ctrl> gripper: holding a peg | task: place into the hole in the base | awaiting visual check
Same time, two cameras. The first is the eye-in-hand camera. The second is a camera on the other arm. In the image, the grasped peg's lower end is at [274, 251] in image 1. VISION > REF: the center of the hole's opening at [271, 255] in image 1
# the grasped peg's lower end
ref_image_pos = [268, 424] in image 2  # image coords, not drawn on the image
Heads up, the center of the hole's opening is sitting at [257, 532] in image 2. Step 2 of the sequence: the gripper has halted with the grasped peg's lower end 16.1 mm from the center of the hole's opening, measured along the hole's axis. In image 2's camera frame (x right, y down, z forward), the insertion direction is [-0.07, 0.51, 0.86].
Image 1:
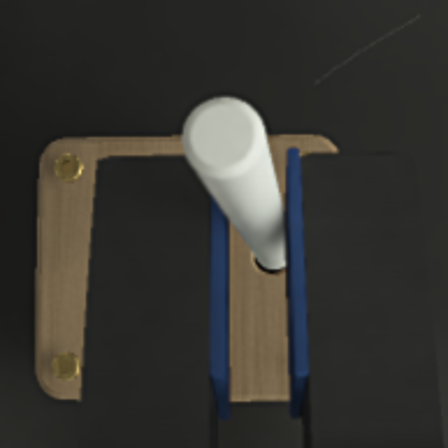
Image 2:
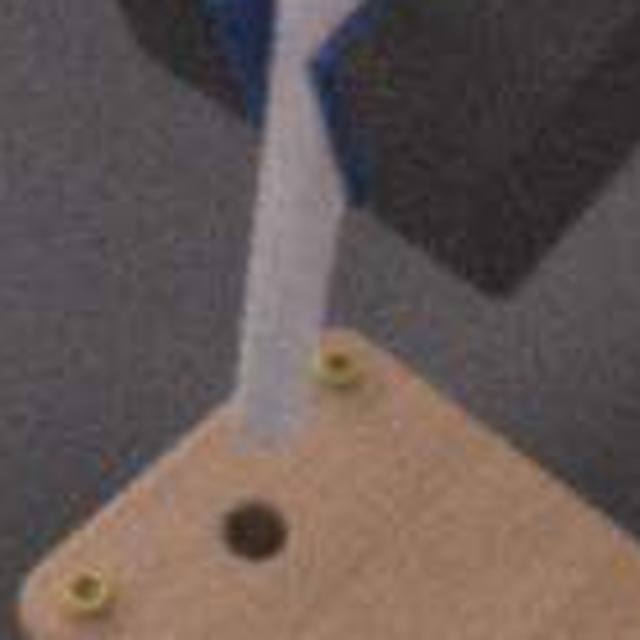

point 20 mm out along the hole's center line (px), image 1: [273, 241]
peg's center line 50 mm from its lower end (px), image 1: [248, 194]
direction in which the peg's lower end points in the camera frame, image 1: [0.05, 0.19, 0.98]
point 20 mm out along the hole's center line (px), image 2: [262, 405]
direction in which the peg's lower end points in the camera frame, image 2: [-0.12, 0.47, 0.87]
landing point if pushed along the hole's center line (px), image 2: [263, 524]
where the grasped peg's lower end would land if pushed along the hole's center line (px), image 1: [272, 261]
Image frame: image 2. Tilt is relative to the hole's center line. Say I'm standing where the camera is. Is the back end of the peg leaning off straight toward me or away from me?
Toward
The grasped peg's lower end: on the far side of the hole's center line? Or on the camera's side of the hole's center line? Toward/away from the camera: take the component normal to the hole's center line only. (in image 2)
far side
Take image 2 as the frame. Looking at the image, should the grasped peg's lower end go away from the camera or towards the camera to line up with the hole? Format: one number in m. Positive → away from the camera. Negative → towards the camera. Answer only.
-0.0008
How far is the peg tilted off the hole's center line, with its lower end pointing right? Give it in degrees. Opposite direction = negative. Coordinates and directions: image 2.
-3
